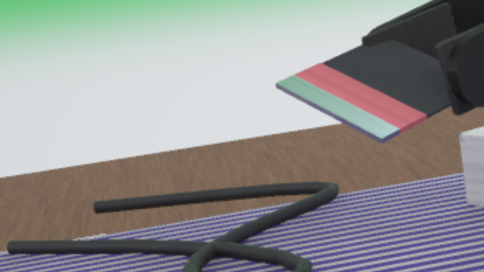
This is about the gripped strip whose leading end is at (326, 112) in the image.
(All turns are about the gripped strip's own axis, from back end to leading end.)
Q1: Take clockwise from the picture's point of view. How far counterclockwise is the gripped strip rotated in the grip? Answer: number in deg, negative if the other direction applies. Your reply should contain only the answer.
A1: -19
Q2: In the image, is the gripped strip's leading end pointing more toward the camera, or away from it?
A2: Toward
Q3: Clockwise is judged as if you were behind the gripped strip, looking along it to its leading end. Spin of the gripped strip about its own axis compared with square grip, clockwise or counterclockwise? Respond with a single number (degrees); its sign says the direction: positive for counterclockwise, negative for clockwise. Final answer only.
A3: 19
